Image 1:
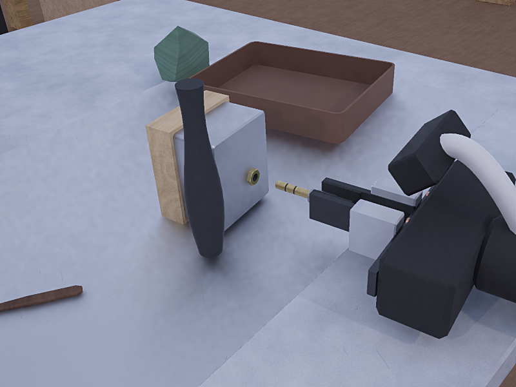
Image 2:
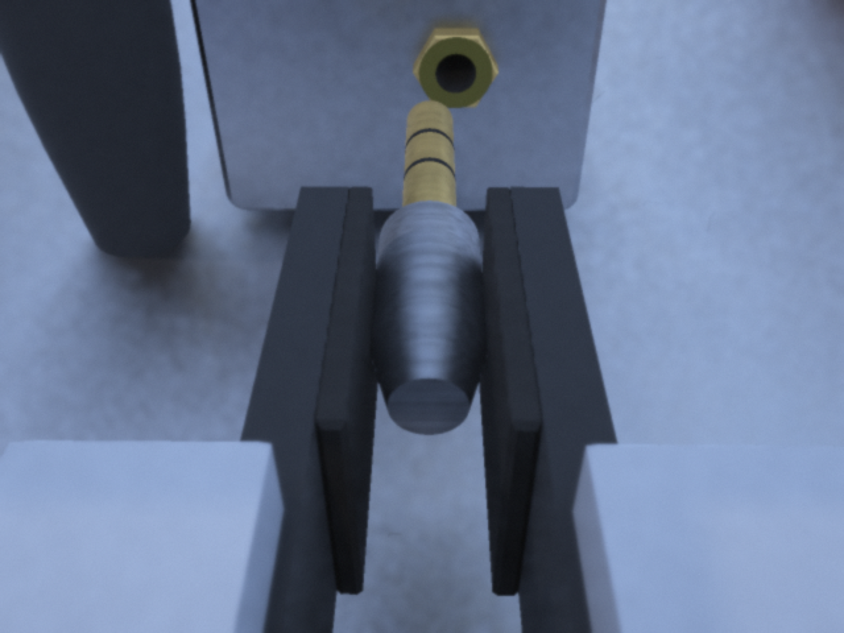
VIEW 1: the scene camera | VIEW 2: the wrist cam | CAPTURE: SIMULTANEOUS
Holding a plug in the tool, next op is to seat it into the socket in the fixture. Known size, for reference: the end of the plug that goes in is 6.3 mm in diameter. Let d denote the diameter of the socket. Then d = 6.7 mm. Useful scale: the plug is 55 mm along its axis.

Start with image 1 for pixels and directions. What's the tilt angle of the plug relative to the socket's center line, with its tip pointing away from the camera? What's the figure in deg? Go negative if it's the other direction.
0
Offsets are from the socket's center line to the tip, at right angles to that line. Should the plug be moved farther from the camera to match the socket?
Yes
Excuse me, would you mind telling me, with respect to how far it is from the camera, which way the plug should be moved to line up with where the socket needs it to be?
Farther from the camera
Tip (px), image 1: [276, 184]
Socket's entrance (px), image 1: [255, 177]
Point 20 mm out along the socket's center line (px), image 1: [276, 184]
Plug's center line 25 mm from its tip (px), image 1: [305, 193]
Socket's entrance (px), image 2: [455, 73]
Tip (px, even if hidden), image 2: [429, 119]
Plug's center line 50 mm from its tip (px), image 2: [428, 369]
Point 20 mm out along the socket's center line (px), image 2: [458, 130]
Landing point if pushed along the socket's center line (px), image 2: [430, 53]
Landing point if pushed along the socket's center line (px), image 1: [251, 176]
